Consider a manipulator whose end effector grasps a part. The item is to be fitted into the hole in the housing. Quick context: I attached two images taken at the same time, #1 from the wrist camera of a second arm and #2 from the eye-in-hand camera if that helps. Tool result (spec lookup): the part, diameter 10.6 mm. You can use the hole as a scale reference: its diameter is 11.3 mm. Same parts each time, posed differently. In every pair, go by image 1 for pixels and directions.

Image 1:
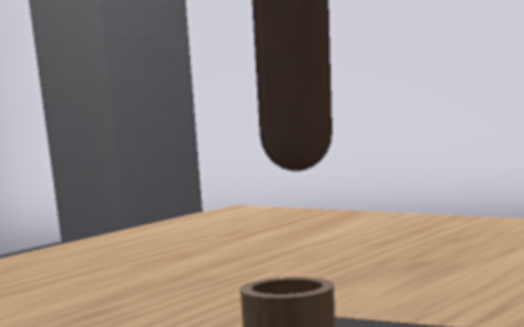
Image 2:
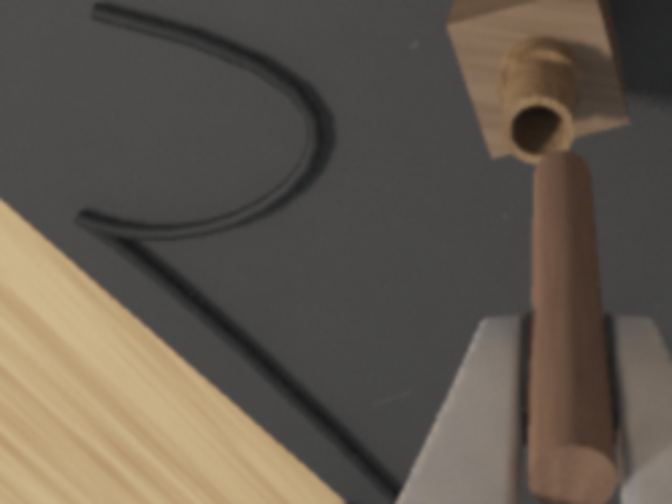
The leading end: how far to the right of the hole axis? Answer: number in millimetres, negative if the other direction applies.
2.4

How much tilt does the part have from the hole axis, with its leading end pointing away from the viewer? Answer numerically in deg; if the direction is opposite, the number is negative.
1

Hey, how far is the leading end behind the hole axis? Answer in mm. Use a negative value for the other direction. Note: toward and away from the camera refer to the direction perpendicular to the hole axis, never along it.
-4.3

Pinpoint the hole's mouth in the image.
(287, 286)

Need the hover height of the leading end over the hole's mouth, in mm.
17.8 mm

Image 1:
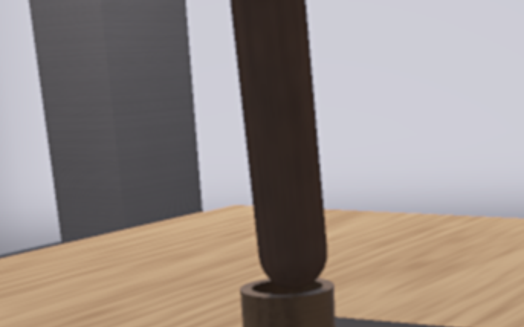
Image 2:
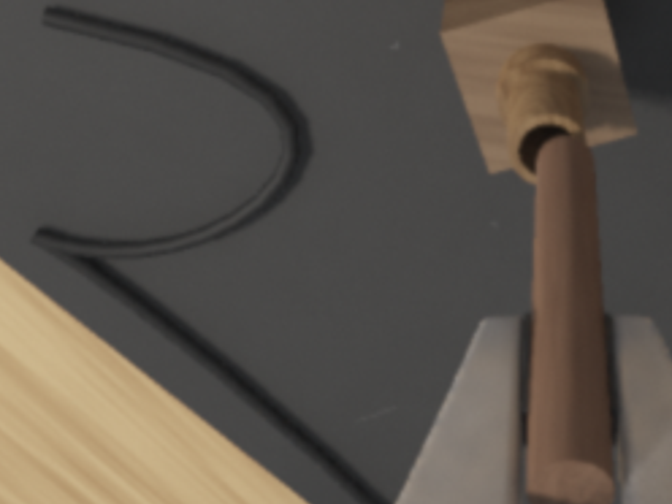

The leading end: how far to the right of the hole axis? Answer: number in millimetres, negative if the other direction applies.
1.4

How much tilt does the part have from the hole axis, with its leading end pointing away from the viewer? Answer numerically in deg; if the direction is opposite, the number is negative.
-2

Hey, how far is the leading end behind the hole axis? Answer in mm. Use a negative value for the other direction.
-3.0

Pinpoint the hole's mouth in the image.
(287, 286)

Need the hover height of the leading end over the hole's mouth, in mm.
0.4 mm

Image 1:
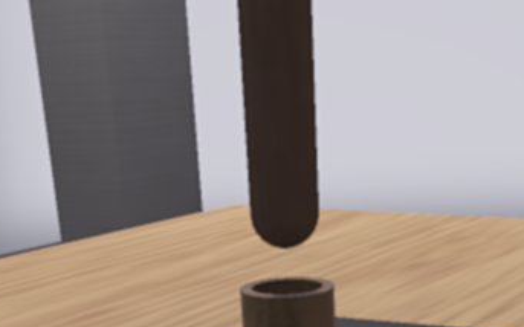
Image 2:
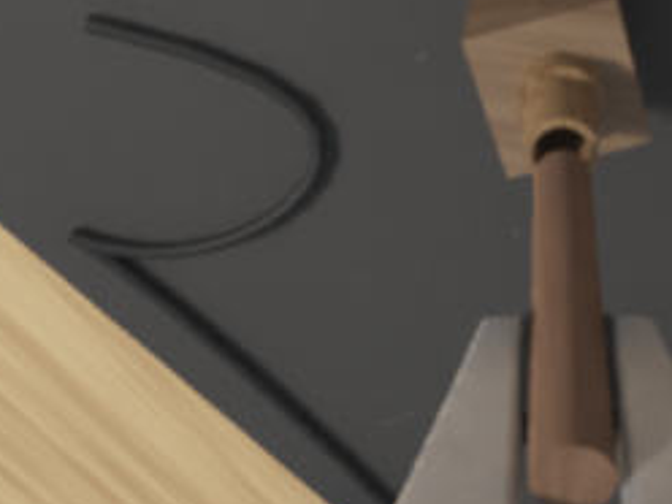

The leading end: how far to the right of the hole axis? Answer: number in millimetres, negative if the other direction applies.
0.2

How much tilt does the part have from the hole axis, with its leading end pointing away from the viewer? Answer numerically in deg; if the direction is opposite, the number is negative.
0

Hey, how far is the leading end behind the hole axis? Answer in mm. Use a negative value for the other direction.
-0.1

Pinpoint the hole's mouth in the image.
(287, 286)

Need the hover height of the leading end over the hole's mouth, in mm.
6.0 mm

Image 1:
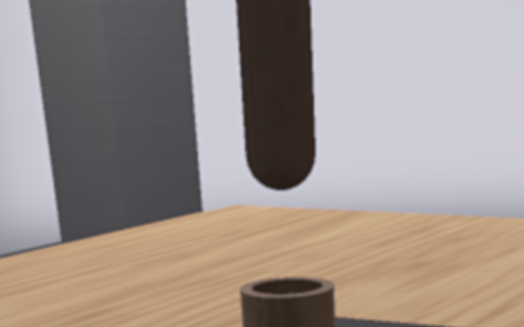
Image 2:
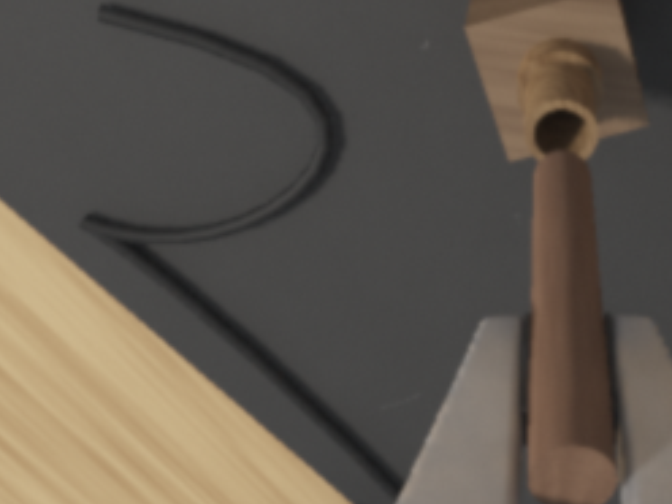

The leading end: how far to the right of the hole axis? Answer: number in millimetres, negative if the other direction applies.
0.0

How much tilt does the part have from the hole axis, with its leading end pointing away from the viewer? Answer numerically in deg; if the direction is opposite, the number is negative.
0

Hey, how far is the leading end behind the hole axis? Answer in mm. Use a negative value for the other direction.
0.0

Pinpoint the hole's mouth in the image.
(287, 286)

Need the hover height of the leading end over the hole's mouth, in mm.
14.6 mm

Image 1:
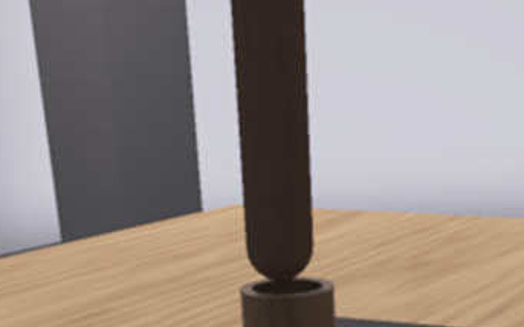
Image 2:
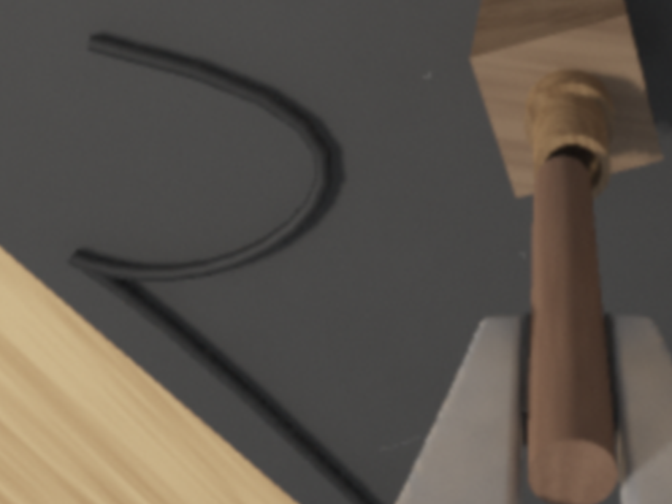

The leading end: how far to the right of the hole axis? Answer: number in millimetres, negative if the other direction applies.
-0.8

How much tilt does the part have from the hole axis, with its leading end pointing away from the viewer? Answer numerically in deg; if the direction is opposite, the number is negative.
0

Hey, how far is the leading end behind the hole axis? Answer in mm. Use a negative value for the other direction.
1.7

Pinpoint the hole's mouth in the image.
(287, 286)

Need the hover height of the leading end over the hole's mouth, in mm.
0.7 mm
